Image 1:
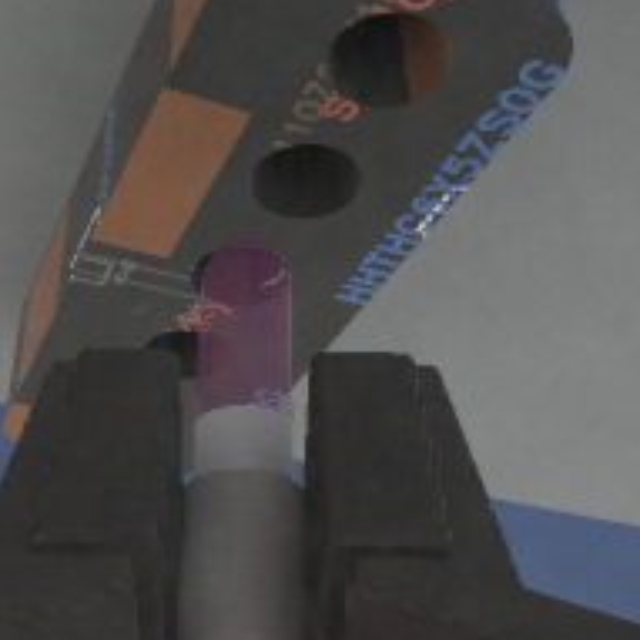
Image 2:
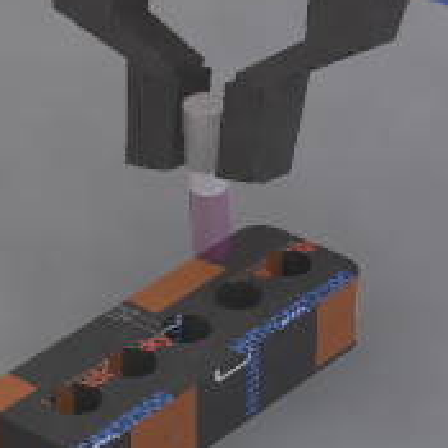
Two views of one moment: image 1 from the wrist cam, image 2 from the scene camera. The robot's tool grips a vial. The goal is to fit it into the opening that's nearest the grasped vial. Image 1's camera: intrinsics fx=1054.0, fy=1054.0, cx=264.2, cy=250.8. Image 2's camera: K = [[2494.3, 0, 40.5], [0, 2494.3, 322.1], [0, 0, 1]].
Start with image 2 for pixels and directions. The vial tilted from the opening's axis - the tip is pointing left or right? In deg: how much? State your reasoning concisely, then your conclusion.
Tip at (211, 259)
30 mm back along its center line: (207, 145)
If it were straight, that would be at (211, 143)
The difference has a component of 3.5 px left
At about 4.56 px/mm, that's 3.5 / 4.56 = 0.8 mm
Its rear end leans asin(0.8 / 30) = 2° that way, so its tip points right
Answer: Right, 2°
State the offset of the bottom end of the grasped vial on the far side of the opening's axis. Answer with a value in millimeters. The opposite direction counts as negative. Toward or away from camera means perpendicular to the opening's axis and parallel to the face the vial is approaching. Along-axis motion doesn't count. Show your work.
Image 2: tip at (211, 259), opening at (237, 295)
Image 1: tip at (247, 249), opening at (306, 182)
Let g be the gap along the axis, d the offset away from image 2's camera, and s the offset to the right in image 2
s ≈ -6.0 mm
In image 2 it looks 8.0 mm out along the axis: 0.84 g + 0.54 d = 8.0
In image 1 it looks 6.3 mm out along the axis: 0.75 g - 0.65 d - 0.15 s = 6.3
Solving: g = 8.5 mm, d = 1.5 mm
Answer: 1.5
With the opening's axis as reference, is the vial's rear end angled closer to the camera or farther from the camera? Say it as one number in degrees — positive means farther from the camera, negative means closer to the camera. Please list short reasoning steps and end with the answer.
If it were straight, the vial would be seen about 58° from end-on
It's seen about 57° from end-on
Its rear end leans 58 - 57 = 1° closer to the camera, so its tip points farther from the camera
Answer: -1
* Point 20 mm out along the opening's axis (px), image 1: (314, 344)
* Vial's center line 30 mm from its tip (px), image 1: (242, 541)
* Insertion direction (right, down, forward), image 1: [-0.02, -0.79, 0.61]
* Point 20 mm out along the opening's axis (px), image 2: (238, 219)
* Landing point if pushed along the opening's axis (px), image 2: (211, 291)
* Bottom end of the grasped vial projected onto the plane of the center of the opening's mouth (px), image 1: (246, 185)
